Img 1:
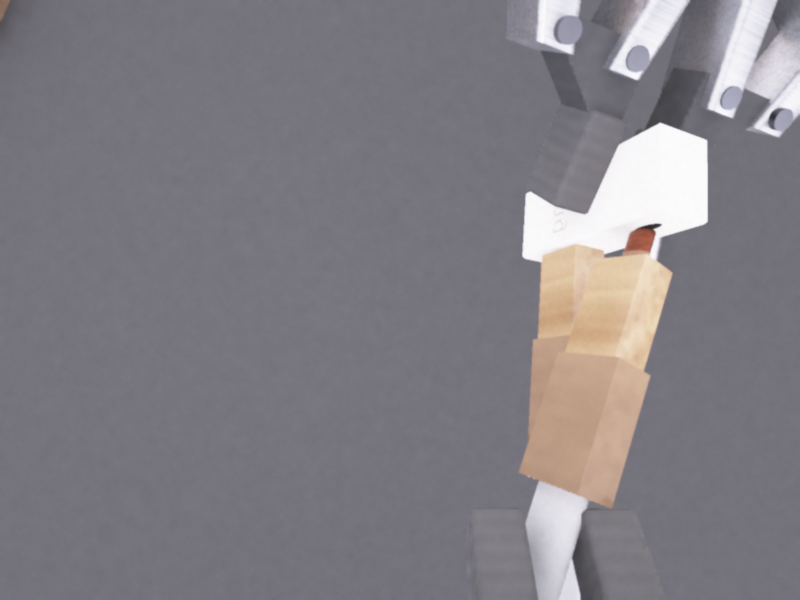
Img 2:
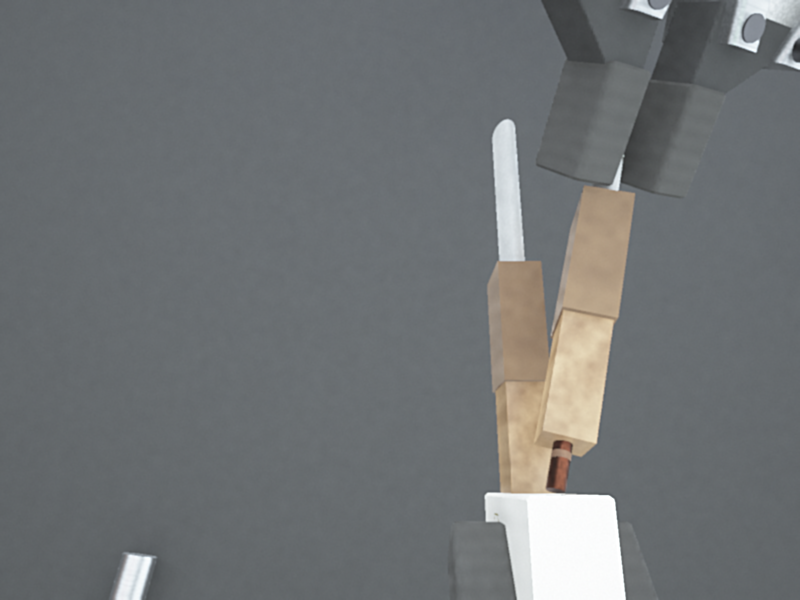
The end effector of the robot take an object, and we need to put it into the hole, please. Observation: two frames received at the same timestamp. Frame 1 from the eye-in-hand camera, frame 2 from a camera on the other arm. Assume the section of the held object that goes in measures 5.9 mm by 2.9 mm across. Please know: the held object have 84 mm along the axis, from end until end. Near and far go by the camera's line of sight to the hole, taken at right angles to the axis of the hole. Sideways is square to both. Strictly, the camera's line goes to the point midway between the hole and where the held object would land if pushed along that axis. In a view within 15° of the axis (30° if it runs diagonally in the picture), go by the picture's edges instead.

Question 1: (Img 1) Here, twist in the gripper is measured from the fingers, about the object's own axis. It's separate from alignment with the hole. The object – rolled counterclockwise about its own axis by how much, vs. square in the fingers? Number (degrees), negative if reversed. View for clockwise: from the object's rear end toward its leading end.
-31.8
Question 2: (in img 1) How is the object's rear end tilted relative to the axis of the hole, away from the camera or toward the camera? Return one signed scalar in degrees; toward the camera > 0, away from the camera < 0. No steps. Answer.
8.2
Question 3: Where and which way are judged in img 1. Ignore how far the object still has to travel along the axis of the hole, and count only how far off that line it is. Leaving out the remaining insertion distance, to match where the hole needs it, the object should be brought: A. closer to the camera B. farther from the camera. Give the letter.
A
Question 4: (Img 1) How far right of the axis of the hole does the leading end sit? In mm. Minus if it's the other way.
-0.9
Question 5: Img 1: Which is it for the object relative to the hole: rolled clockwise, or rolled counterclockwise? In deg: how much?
clockwise, 6.9°
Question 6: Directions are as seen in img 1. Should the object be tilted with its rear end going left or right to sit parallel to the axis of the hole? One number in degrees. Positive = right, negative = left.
13.9
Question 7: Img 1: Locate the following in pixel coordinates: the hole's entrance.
(648, 227)
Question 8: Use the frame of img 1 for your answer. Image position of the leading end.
(642, 232)
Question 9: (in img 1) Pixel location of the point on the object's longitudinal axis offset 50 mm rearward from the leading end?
(563, 489)
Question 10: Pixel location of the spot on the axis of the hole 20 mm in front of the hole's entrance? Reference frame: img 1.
(646, 332)
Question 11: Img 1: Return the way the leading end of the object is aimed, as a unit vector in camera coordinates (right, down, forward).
[0.36, -0.91, 0.21]
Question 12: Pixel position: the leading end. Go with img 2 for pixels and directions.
(555, 490)
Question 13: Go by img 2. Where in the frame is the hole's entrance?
(558, 495)
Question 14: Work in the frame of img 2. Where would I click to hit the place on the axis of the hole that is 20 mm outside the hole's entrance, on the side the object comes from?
(547, 361)
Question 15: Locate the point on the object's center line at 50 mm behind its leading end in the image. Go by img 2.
(600, 212)
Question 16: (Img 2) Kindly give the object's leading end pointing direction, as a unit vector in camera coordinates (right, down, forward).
[-0.27, 0.89, -0.37]
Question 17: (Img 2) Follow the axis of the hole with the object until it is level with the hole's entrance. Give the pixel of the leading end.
(555, 495)
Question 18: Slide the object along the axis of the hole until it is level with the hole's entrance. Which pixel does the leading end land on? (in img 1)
(642, 229)
